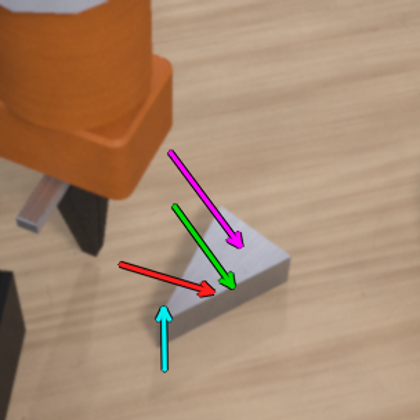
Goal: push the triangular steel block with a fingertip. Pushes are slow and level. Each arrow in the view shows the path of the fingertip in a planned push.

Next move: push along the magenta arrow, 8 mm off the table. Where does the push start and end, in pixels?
From (170, 152) to (240, 245)

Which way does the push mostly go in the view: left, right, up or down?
down

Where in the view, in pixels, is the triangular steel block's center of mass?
(222, 273)

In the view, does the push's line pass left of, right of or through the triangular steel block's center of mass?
Right of it

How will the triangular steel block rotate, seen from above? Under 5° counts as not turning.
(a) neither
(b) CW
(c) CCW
b
